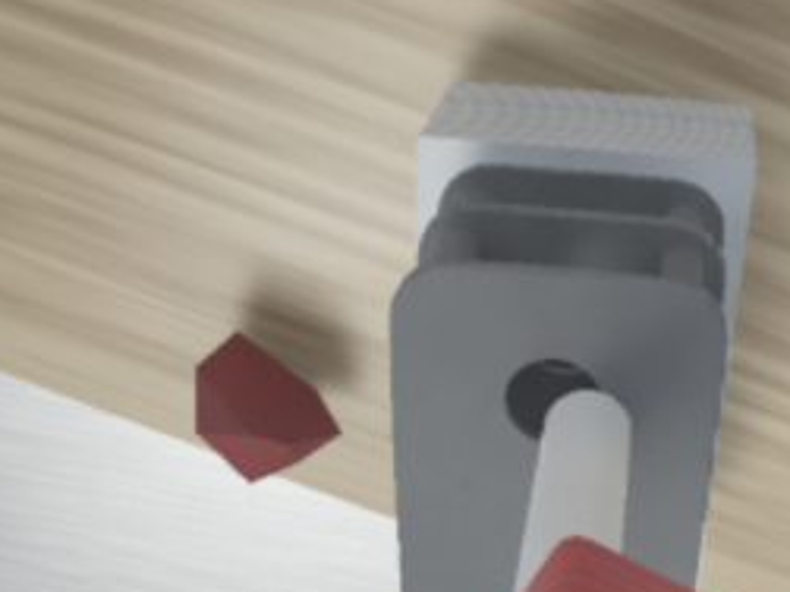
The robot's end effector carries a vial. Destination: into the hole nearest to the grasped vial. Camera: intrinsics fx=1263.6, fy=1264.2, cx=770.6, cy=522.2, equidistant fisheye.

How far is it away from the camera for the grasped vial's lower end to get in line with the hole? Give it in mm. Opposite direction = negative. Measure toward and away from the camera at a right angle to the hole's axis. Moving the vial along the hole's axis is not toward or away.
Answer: -1.7

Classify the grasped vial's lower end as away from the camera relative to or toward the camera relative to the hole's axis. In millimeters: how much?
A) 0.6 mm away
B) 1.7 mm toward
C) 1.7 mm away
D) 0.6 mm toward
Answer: C

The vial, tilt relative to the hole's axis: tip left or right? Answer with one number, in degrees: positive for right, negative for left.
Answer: 0

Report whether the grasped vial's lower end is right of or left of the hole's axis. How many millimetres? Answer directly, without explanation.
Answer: Right, 4.4 mm

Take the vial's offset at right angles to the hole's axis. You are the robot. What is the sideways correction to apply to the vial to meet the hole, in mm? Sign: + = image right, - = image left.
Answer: -4.4 mm

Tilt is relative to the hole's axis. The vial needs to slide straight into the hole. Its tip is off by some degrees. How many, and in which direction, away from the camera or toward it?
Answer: 3 degrees, toward the camera.

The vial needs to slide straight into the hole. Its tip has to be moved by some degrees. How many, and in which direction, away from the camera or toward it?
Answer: 3 degrees, away from the camera.
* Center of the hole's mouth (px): [553, 402]
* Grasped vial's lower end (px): [589, 422]
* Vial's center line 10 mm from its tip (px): [581, 476]
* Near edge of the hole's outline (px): [559, 360]
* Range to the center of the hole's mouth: 14.3 cm
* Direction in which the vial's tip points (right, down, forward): [-0.03, -0.64, 0.77]
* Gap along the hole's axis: 0.4 mm
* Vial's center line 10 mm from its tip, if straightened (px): [582, 472]
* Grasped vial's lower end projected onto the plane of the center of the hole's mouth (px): [589, 421]
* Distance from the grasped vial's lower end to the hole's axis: 4.7 mm
